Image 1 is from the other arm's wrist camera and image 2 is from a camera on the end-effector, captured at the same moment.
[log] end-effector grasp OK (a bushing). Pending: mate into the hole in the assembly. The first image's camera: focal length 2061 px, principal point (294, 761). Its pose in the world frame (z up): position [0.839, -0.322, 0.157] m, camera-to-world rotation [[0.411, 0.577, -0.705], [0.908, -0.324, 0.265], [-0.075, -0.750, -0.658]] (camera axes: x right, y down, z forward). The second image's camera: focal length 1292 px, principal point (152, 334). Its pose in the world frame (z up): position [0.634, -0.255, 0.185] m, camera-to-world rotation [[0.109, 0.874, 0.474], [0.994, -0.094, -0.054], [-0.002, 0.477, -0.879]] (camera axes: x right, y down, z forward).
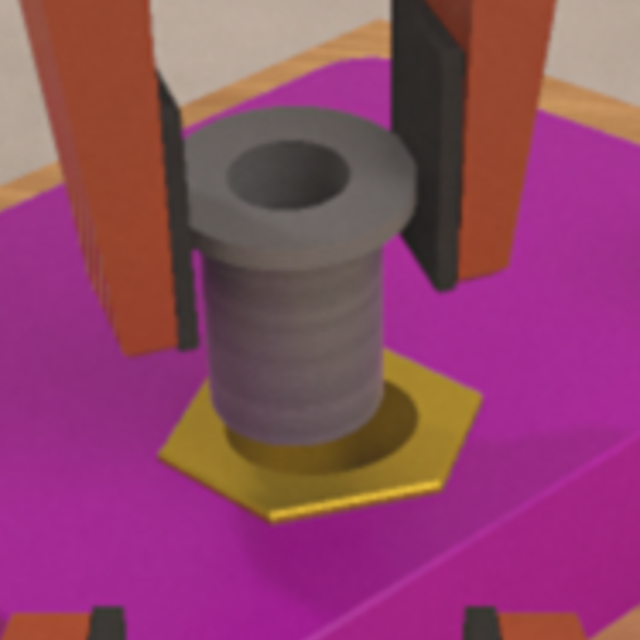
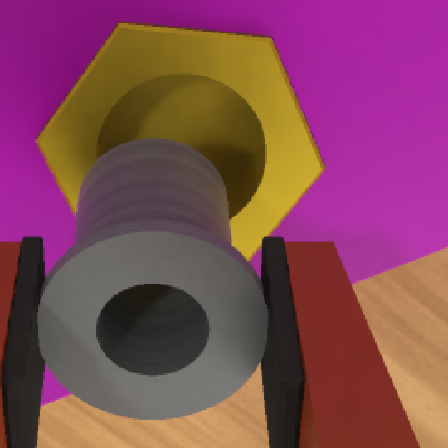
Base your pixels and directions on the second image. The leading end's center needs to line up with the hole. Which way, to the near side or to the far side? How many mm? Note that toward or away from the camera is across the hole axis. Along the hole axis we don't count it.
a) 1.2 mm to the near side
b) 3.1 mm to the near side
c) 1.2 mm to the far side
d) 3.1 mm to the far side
b
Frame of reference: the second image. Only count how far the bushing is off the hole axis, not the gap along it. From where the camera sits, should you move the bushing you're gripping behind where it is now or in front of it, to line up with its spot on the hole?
In front
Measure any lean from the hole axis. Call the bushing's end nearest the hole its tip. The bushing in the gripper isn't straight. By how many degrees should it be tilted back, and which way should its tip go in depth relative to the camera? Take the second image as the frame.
7.8°, tip away from the camera
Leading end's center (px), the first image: (296, 389)
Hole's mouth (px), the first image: (321, 421)
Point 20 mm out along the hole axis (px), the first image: (306, 226)
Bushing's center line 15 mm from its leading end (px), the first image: (291, 250)
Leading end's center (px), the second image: (152, 205)
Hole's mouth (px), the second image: (181, 156)
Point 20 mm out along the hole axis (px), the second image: (184, 231)
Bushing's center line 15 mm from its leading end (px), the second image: (152, 285)
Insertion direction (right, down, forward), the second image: [0.00, -0.48, 0.88]
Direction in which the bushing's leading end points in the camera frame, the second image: [0.00, -0.59, 0.81]
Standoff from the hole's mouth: 6.0 mm
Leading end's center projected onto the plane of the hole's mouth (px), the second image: (152, 184)
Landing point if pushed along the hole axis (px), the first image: (301, 445)
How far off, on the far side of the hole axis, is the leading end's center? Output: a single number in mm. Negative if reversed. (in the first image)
-3.9
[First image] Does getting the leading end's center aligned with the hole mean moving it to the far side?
Yes
